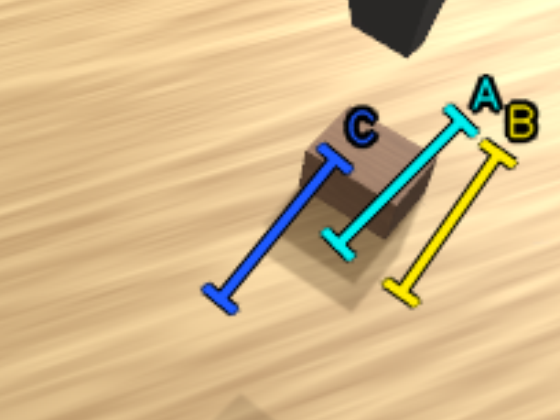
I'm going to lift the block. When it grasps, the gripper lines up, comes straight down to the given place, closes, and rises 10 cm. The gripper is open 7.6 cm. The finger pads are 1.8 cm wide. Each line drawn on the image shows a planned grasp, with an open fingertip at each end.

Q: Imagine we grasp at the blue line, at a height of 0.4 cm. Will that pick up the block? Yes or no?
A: No
